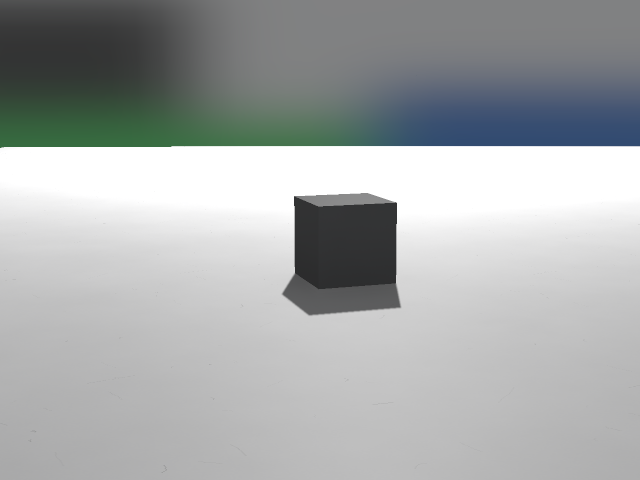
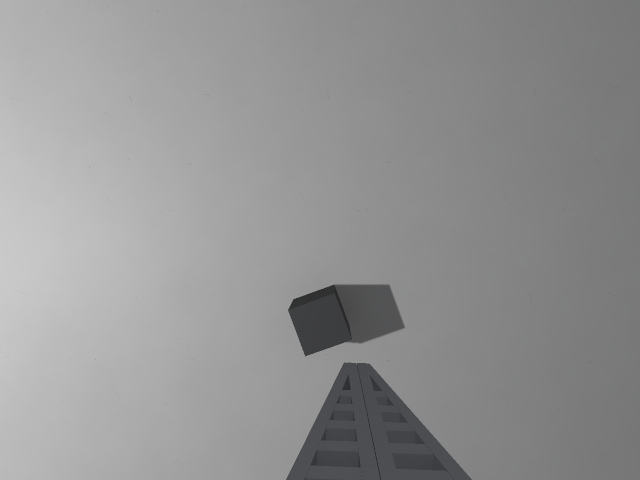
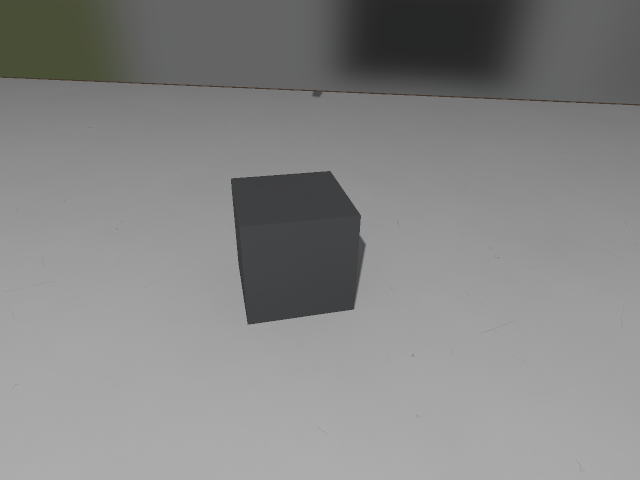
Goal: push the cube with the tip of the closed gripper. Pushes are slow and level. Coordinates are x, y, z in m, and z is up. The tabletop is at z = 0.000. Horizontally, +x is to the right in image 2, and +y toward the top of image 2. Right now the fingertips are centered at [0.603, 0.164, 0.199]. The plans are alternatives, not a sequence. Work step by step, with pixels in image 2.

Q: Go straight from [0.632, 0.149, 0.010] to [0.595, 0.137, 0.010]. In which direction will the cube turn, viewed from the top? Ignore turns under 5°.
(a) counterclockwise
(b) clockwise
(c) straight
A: Center of mass: [320, 318]
Path: [372, 299] to [331, 311]
The line of the push goes through the center of mass.
That leaves almost no lever to turn it.
Answer: c

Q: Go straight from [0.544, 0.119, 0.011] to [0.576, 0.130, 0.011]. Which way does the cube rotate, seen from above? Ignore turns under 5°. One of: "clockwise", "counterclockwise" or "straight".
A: Center of mass: [320, 318]
Path: [277, 330] to [311, 318]
The line of the push goes through the center of mass.
That leaves almost no lever to turn it.
Answer: straight

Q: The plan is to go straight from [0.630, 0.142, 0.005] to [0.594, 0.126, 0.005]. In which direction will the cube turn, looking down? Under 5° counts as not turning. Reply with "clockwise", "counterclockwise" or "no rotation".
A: Center of mass: [320, 318]
Path: [369, 305] to [331, 321]
Looking along the push, its line passes 0.011 m left of the center of mass.
Pushing on the left turns it clockwise.
Answer: clockwise

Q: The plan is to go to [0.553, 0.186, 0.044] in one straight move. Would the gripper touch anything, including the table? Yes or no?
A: Path of the gripper's tip: [356, 371] to [281, 263]
Height above the table: 0.199 m to 0.044 m
Nothing is in the way.
Answer: No

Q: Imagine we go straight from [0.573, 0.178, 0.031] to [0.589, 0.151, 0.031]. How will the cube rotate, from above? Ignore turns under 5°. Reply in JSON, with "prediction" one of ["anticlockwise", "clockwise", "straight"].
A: Center of mass: [320, 318]
Path: [307, 270] to [325, 301]
Looking along the push, its line passes 0.013 m left of the center of mass.
Pushing on the left turns it clockwise.
Answer: {"prediction": "clockwise"}
